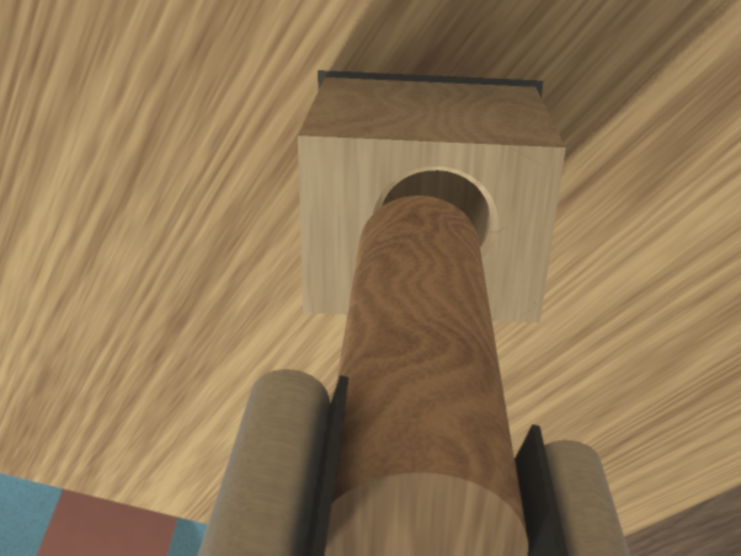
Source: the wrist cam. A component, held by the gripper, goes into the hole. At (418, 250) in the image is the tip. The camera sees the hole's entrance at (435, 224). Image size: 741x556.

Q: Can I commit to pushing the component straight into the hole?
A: No. Shift the component 4.2 mm right and 14.9 mm away from the camera. Then guide it straight in.
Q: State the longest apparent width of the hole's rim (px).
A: 112 px
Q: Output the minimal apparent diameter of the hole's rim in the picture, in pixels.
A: 98 px
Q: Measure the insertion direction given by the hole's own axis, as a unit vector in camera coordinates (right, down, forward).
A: [0.01, -0.42, 0.91]
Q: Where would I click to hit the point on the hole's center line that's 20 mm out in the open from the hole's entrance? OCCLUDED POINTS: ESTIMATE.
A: (435, 258)
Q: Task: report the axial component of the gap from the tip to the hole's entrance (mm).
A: 41.1 mm
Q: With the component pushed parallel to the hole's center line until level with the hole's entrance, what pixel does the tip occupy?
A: (420, 178)
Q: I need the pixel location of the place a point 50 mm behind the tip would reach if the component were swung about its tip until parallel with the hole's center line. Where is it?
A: (416, 399)
